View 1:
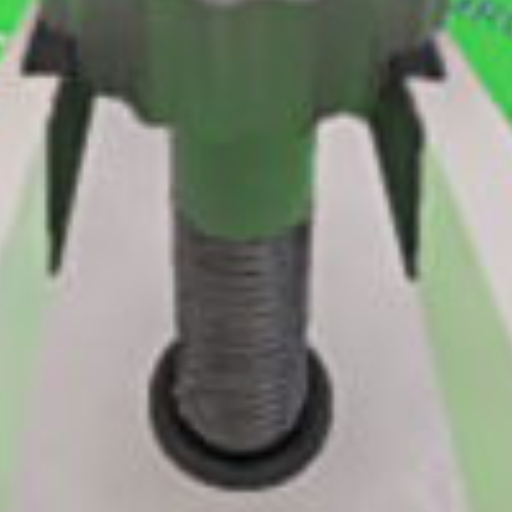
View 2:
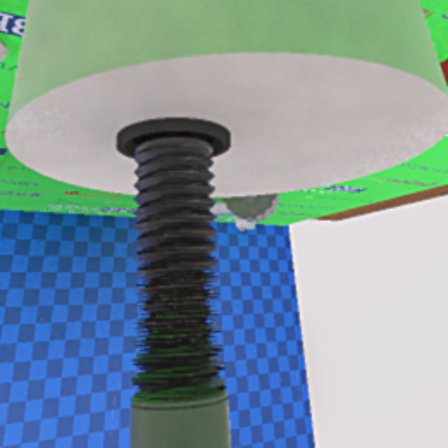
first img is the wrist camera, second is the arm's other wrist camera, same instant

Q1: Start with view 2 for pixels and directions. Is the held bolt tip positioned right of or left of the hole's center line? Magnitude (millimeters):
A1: 0.0 mm
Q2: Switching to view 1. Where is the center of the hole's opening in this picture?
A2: (240, 394)
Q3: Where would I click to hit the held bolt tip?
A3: (241, 394)
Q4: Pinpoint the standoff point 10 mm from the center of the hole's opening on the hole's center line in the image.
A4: (242, 357)
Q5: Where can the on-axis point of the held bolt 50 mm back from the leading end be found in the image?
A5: (241, 185)
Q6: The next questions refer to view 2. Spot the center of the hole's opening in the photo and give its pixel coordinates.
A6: (174, 147)
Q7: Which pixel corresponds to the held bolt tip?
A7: (173, 148)
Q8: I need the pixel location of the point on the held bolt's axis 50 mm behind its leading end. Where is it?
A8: (179, 392)
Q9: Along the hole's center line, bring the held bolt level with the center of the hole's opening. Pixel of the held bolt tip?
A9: (173, 147)
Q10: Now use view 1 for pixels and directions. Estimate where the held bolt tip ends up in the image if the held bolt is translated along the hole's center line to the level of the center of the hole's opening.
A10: (241, 395)
